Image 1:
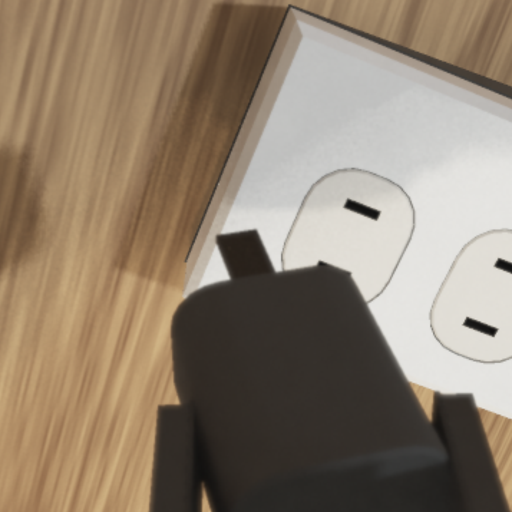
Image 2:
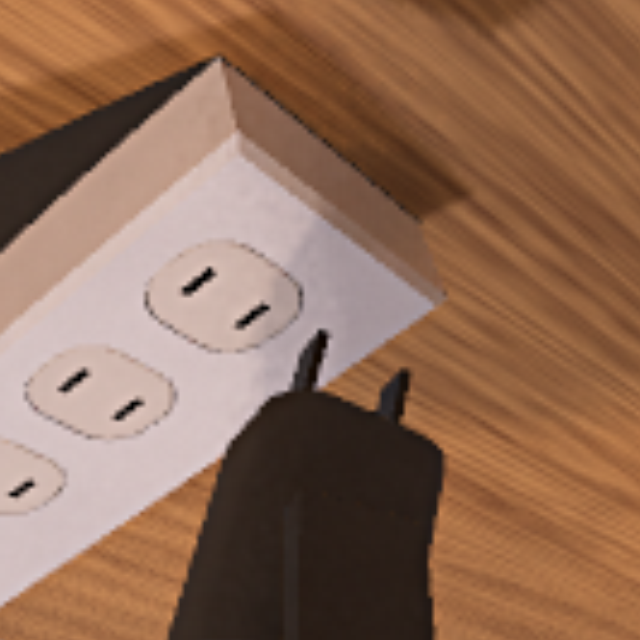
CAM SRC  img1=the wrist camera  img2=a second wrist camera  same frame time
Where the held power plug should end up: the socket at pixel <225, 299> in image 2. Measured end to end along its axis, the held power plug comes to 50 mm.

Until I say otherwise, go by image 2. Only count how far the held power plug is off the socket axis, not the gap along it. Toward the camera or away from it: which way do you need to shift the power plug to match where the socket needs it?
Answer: Away
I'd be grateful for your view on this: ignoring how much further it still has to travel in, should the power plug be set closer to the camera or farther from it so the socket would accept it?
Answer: farther
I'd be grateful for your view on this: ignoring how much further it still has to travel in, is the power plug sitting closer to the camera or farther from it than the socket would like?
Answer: closer
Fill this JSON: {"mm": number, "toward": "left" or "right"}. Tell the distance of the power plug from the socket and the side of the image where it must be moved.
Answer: {"mm": 16.8, "toward": "left"}
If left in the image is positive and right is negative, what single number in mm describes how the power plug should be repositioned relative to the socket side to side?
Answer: +16.8 mm
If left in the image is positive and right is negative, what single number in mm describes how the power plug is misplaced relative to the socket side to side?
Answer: -16.8 mm
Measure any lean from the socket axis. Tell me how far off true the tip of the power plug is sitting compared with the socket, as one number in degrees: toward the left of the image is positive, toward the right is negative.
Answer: -24°
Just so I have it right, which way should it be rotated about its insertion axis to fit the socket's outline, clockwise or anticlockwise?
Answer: Clockwise
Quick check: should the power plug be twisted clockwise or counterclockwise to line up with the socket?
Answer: clockwise
